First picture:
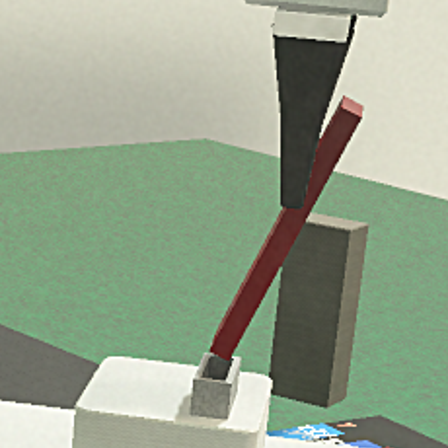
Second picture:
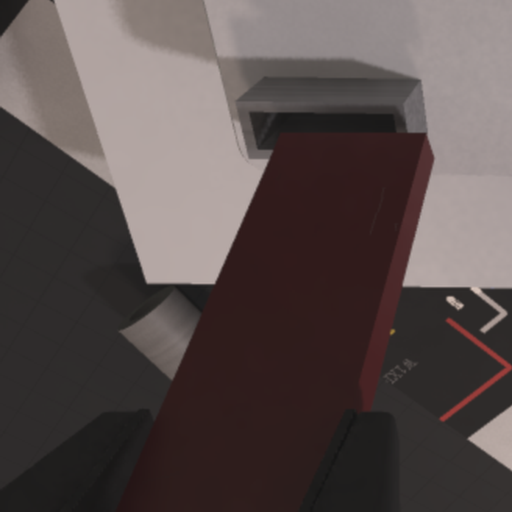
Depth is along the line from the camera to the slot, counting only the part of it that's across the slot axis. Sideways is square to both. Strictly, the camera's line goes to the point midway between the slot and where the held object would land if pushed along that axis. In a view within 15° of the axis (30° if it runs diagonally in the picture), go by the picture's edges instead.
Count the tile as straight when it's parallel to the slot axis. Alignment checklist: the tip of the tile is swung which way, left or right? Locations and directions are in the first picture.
left

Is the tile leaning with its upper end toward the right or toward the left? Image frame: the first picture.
Its upper end is leaning toward the right.

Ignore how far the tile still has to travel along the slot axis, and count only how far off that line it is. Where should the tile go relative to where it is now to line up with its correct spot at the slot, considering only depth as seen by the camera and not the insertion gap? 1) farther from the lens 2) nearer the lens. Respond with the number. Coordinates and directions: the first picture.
2
